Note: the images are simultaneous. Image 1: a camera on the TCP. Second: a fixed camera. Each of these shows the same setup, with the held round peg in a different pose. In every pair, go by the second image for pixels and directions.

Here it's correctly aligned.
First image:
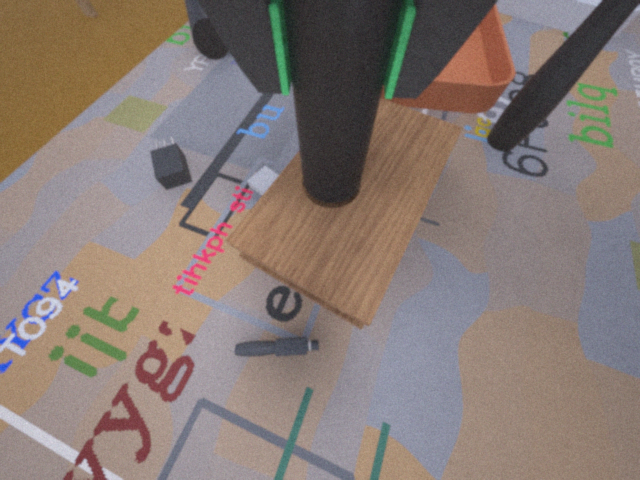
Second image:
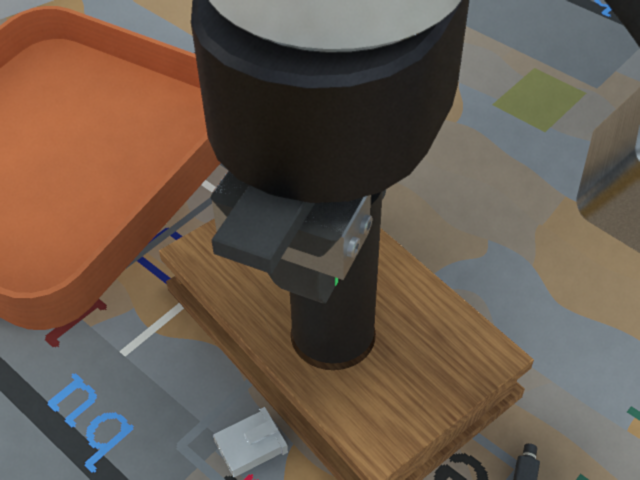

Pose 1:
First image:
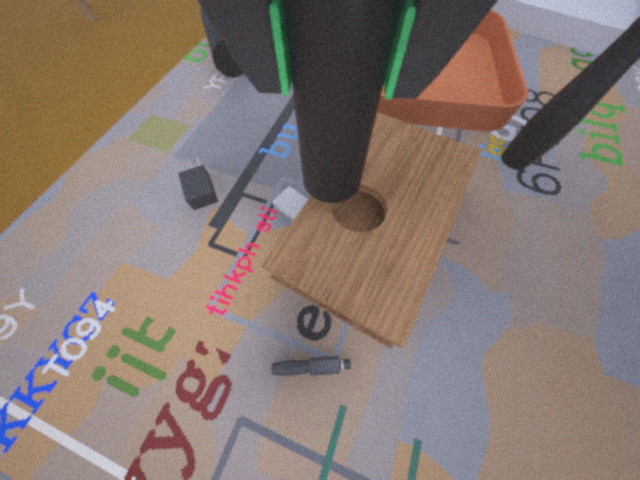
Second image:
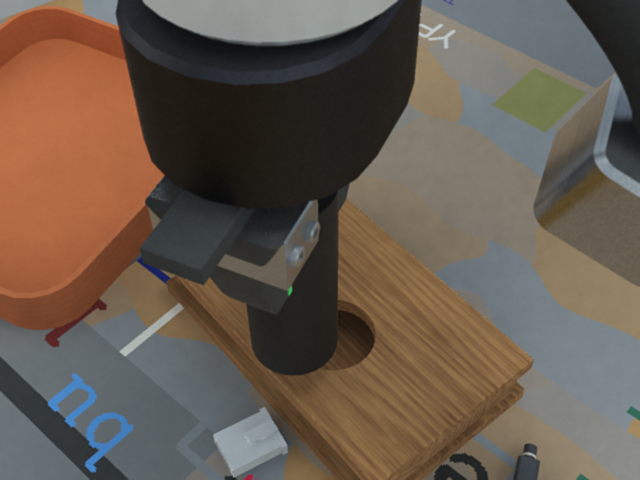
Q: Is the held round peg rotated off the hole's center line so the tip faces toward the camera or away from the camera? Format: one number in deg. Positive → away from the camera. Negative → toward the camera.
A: 0
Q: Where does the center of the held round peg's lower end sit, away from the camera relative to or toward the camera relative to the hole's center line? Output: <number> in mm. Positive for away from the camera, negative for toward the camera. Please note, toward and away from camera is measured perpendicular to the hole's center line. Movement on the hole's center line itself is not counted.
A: -10.4
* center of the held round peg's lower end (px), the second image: (294, 338)
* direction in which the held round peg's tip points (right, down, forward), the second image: [0.01, 0.65, 0.76]

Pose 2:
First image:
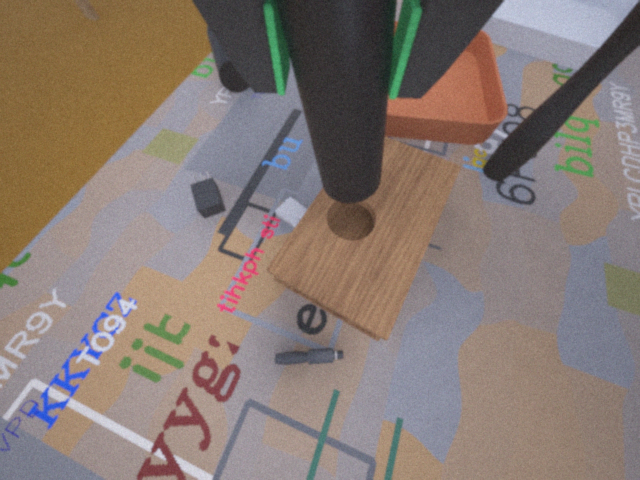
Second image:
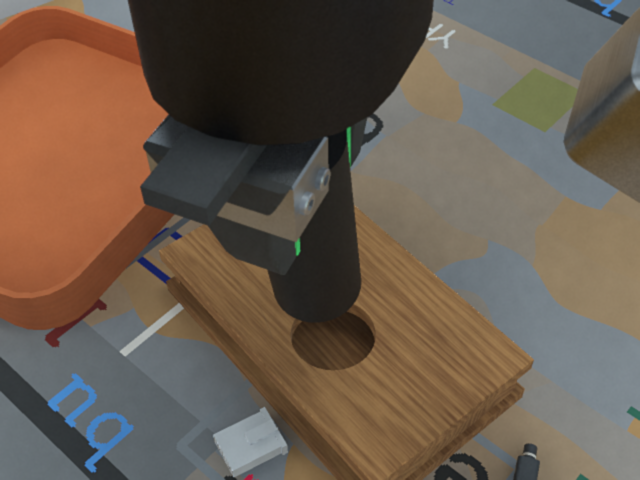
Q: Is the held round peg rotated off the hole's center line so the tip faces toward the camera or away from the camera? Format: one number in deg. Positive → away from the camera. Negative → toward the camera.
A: +8
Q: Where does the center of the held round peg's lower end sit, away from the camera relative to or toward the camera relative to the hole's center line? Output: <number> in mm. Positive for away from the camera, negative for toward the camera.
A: -1.7
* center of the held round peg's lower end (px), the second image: (316, 282)
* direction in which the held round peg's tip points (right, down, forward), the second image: [0.09, 0.53, 0.84]
